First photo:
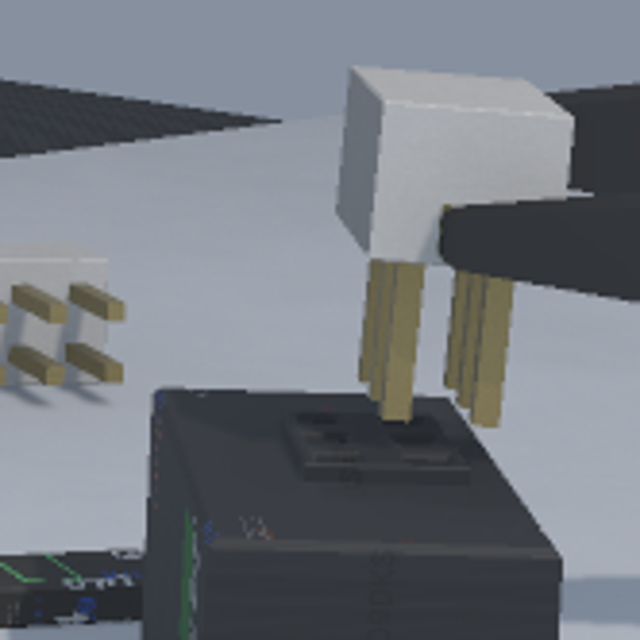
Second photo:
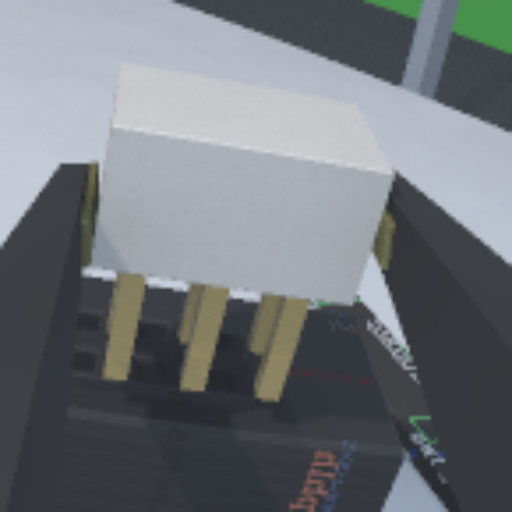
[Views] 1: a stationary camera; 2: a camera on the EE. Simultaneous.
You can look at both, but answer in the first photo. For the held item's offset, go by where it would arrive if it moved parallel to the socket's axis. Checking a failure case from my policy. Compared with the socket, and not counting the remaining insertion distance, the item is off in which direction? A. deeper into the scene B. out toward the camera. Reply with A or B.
A
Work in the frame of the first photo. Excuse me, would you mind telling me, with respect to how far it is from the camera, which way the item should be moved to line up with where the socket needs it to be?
Nearer the camera
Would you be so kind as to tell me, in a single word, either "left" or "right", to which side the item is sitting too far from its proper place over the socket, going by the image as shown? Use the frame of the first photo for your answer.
right
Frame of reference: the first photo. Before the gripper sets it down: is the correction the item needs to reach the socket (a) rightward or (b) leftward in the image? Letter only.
b
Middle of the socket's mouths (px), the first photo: [372, 438]
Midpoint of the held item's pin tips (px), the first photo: [426, 402]
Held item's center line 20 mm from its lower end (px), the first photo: [441, 257]
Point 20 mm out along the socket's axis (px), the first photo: [380, 291]
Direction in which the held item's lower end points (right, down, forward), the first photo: [-0.09, 0.98, 0.15]
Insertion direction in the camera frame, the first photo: [-0.04, 0.99, 0.15]
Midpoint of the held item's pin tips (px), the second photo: [190, 359]
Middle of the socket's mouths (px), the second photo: [152, 347]
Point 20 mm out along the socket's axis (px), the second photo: [173, 244]
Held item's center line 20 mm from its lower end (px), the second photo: [216, 253]
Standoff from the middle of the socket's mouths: 4.0 mm
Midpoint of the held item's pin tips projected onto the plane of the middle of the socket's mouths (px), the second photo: [186, 379]
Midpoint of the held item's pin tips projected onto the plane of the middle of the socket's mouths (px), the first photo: [425, 431]
